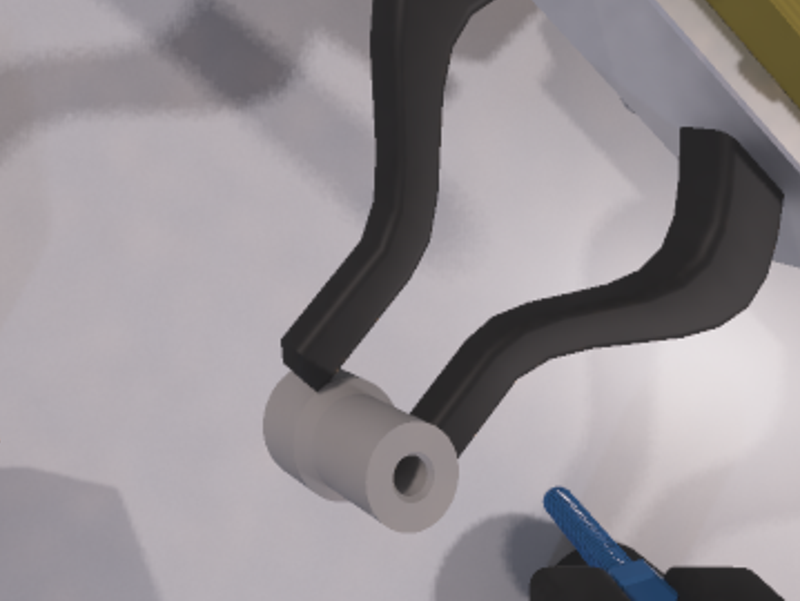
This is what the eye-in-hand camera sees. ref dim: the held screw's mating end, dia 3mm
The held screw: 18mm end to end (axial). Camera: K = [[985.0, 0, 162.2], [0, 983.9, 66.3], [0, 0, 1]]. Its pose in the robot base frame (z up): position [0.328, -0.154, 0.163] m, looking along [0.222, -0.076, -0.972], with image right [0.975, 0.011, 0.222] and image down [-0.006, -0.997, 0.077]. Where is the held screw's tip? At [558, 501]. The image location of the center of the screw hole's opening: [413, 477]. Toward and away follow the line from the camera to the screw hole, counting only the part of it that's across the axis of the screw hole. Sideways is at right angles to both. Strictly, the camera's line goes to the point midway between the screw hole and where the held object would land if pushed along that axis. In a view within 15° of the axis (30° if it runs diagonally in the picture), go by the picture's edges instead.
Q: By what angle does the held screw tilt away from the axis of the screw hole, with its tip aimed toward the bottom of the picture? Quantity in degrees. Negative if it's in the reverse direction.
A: -14
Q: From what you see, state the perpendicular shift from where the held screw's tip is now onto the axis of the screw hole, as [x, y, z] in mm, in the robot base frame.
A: [-4.4, -2.7, 0.9]
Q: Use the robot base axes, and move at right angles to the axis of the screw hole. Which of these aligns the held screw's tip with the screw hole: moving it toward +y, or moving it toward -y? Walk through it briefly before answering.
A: Move toward the bottom of the picture ≈ 4.6 mm, along [-0.50, -0.85, 0.18]
Move further from the camera ≈ -2.4 mm, along [0.86, -0.52, -0.04]
y: 4.6 × -0.85 + -2.4 × -0.52 = -2.7 mm
Answer: -y
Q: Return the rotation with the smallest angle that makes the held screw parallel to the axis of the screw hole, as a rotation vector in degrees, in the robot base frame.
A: [-4, 21, -2]
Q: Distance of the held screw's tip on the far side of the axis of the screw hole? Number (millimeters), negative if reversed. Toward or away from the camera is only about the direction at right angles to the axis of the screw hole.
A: 2.4
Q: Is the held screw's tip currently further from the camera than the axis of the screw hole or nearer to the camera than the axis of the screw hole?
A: Further
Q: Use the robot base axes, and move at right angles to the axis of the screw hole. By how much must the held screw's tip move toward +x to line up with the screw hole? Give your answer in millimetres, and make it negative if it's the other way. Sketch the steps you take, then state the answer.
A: Move toward the bottom of the picture ≈ 4.6 mm, along [-0.50, -0.85, 0.18]
Move further from the camera ≈ -2.4 mm, along [0.86, -0.52, -0.04]
x: 4.6 × -0.5 + -2.4 × 0.86 = -4.4 mm
Answer: -4.4
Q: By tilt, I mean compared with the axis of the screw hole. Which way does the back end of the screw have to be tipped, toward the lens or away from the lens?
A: Away from the lens
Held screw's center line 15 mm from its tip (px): [630, 587]
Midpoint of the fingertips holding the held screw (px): [632, 593]
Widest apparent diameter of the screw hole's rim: 42 px
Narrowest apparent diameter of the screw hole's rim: 33 px
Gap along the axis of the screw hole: 17.2 mm
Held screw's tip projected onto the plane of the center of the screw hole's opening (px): [446, 445]
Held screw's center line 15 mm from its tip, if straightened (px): [692, 567]
